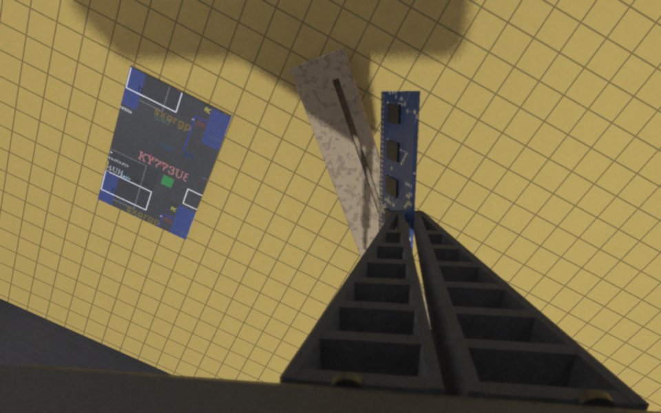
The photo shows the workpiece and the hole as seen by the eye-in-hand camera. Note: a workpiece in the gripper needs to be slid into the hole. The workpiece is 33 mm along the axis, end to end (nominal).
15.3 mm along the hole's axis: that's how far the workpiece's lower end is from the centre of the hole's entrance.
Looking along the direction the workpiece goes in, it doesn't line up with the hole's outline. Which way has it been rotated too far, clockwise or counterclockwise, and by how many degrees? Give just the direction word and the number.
clockwise 20
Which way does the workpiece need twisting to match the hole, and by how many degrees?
Counterclockwise, 20°
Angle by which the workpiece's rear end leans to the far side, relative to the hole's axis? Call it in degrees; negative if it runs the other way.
-6
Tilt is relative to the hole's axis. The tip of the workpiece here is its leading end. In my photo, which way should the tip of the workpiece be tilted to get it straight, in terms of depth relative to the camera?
Toward the camera
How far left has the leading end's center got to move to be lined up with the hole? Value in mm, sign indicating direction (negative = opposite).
6
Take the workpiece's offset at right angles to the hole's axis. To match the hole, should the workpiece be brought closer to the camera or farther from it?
Closer
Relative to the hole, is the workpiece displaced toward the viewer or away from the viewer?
Away from the viewer
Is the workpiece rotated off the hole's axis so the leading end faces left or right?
left
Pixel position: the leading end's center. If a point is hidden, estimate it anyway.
(380, 197)
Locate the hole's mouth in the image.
(367, 173)
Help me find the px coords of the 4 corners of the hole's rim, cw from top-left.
(332, 82), (339, 80), (397, 251), (391, 253)
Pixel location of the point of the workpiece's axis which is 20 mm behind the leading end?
(398, 209)
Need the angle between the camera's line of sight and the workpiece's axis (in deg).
25
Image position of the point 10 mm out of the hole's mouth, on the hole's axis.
(367, 180)
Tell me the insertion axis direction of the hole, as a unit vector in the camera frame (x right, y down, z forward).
[0.10, -0.39, 0.92]
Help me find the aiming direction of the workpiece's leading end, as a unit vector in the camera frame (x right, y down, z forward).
[-0.23, -0.27, 0.93]
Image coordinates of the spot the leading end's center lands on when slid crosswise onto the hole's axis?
(367, 184)
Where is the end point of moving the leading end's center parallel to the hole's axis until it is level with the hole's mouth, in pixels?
(380, 185)
